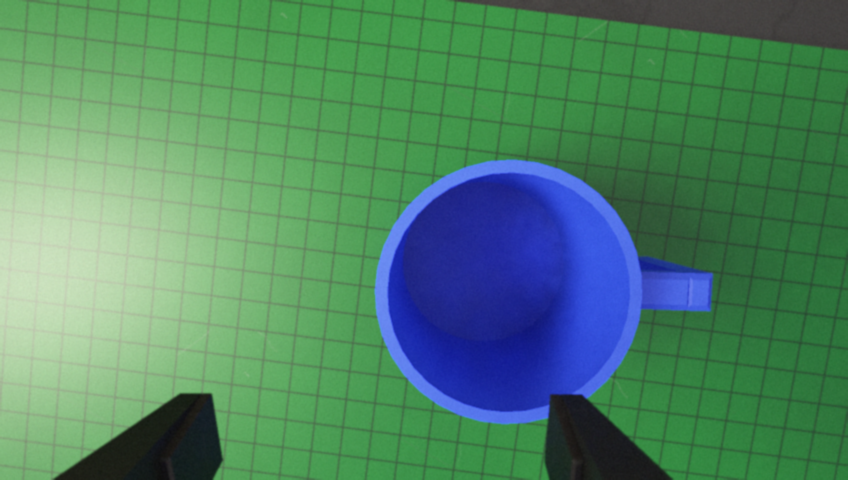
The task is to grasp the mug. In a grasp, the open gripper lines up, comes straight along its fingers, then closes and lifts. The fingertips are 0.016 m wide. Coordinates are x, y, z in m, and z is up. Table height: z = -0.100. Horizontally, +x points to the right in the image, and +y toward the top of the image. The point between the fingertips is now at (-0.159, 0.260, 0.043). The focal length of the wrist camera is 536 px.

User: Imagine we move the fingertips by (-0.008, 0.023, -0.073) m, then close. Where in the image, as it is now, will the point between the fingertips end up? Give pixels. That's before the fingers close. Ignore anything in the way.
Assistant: (377, 262)

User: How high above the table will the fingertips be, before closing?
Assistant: 0.070 m

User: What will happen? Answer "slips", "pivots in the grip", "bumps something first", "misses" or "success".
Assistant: success

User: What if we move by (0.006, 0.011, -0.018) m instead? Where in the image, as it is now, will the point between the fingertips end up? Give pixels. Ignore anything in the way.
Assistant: (416, 345)

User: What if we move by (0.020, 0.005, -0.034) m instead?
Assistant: (473, 351)

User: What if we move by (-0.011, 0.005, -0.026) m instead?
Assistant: (346, 359)

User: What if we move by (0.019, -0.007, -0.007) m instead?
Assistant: (476, 449)
